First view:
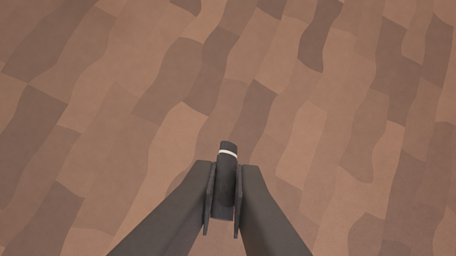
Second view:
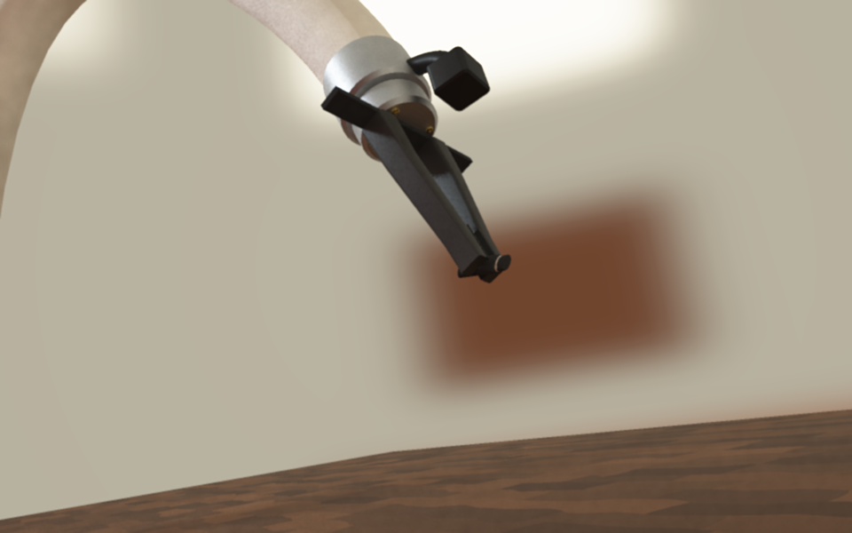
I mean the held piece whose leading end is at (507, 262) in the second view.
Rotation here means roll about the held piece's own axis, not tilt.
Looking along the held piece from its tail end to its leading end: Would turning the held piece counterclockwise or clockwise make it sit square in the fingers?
Clockwise

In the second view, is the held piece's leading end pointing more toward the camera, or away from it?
Toward

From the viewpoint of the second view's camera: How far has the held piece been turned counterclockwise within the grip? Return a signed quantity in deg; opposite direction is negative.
-32
